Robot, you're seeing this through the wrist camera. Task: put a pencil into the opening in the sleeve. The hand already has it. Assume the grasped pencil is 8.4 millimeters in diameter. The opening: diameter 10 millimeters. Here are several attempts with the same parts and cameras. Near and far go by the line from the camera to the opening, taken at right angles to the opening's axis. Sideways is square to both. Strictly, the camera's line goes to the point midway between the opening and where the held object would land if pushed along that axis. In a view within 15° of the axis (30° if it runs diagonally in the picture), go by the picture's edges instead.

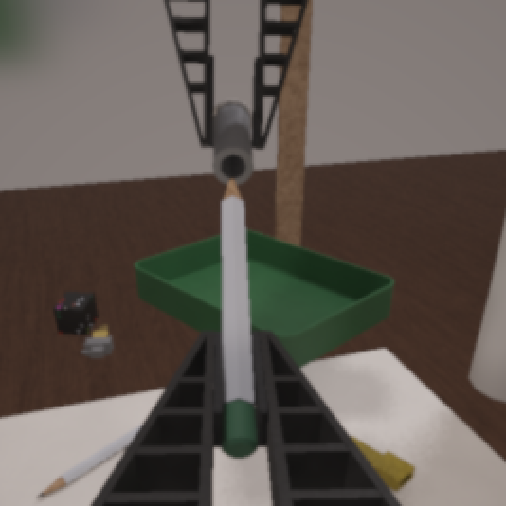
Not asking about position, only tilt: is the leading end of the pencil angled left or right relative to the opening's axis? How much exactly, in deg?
0°
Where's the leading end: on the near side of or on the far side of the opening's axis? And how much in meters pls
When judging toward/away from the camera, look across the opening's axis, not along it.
0.005 m to the near side
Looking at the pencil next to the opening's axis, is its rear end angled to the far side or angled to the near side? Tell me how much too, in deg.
0°
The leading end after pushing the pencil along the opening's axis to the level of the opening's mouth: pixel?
[231, 154]

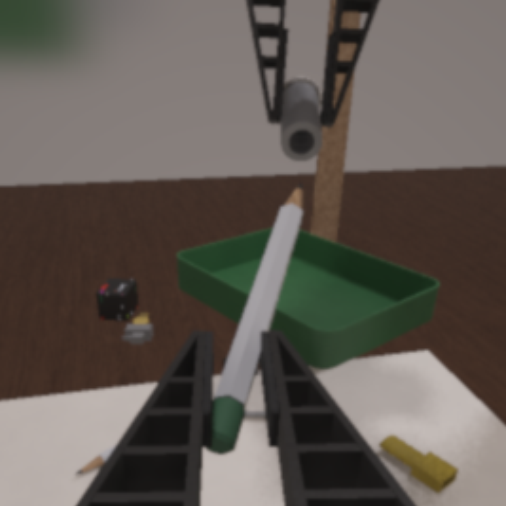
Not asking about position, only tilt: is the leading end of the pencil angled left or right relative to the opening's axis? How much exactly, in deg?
11° right
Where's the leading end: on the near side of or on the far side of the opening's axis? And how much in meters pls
0.005 m to the far side
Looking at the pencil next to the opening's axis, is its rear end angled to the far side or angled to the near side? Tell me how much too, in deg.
3° to the near side
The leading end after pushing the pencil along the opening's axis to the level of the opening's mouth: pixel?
[299, 154]

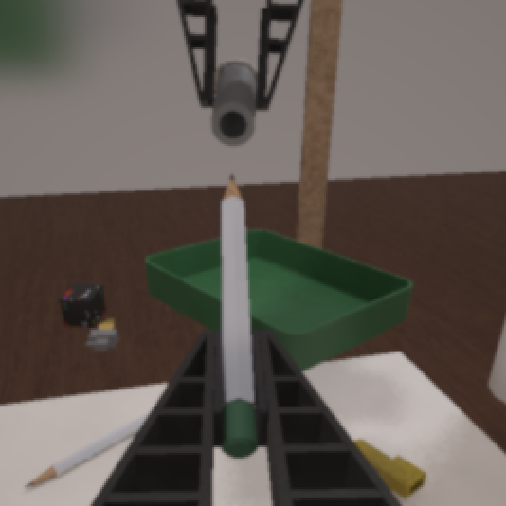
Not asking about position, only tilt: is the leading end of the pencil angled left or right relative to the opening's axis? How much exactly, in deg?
3° left
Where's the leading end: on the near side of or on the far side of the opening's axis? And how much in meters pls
0.013 m to the far side
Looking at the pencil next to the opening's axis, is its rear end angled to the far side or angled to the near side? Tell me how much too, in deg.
1° to the far side
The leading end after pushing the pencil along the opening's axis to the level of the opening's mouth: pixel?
[232, 160]

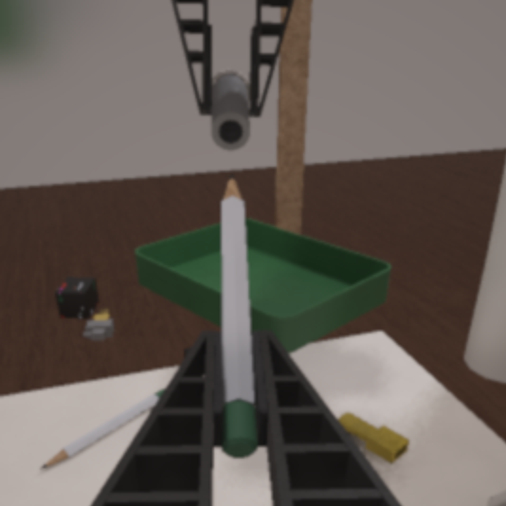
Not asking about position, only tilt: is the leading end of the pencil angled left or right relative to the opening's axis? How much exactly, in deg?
0°
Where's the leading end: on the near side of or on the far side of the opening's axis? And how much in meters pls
0.000 m
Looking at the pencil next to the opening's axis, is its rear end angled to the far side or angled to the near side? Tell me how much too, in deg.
0°
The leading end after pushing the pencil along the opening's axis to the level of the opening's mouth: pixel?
[230, 132]

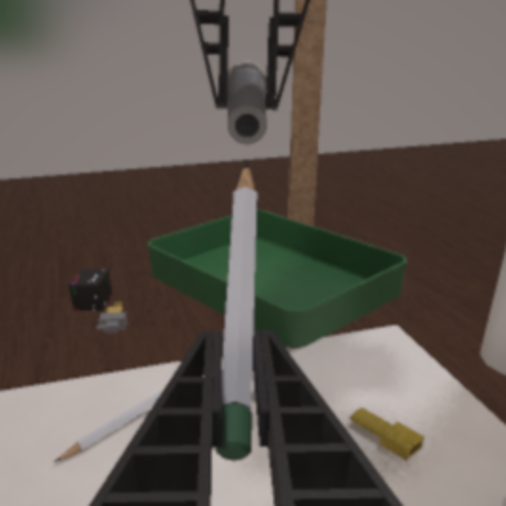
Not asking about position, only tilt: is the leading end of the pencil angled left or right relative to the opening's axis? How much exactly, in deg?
2° right
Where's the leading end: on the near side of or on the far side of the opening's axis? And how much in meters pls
0.002 m to the near side
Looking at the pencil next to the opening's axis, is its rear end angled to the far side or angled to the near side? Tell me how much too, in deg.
2° to the far side
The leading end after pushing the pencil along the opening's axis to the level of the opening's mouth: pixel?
[245, 121]

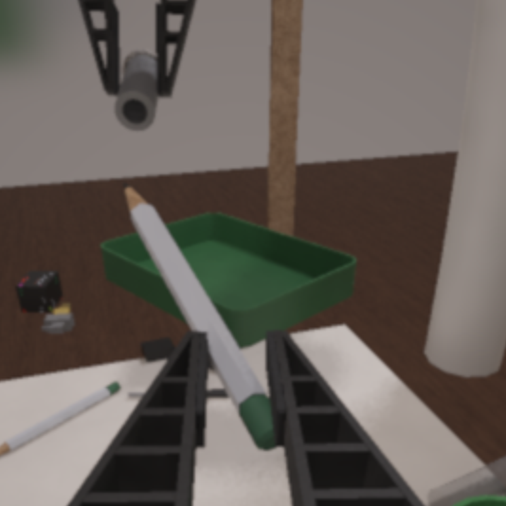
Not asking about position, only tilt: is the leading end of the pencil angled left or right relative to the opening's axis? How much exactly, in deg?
22° left
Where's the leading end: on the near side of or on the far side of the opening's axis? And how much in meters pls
0.006 m to the far side
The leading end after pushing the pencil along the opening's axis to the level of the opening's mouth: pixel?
[136, 127]

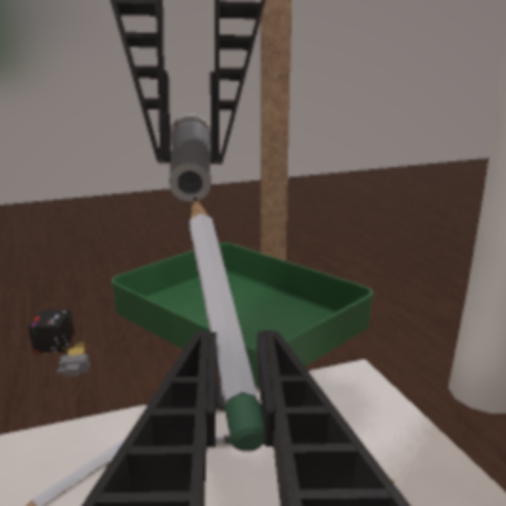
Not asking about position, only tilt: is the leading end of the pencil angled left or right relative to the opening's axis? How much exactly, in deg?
6° left
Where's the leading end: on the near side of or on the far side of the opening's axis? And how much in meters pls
0.002 m to the far side
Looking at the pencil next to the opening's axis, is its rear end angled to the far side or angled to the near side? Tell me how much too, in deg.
5° to the near side
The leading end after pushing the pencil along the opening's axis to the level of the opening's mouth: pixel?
[195, 186]

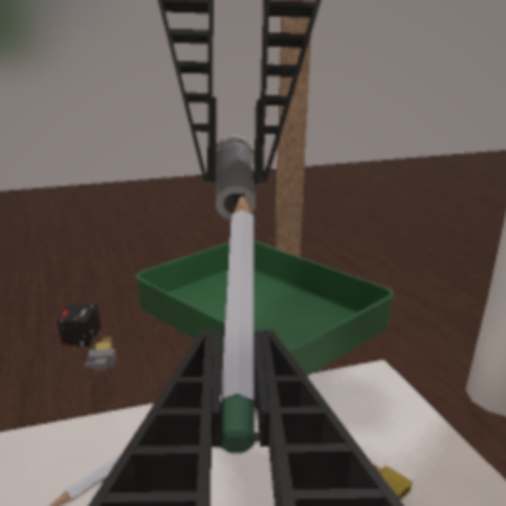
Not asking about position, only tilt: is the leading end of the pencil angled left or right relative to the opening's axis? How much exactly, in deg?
2° right
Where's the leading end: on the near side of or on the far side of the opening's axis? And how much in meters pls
0.012 m to the near side
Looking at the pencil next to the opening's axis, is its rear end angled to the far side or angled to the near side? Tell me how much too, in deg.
5° to the near side
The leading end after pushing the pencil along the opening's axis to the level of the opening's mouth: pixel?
[242, 177]
